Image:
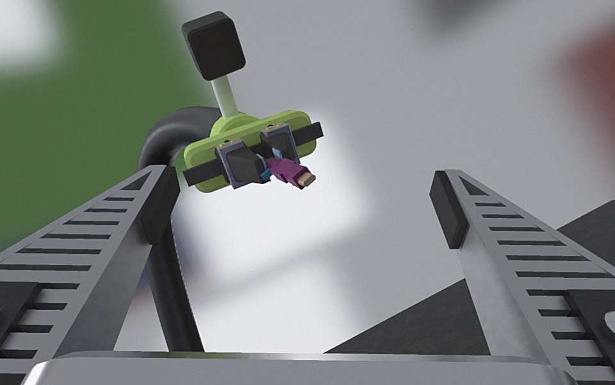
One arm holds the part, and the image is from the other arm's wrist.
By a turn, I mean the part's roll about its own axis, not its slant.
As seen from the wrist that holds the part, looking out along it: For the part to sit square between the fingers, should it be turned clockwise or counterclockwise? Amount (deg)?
counterclockwise, 19°
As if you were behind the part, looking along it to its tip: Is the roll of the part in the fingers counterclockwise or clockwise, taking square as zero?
clockwise
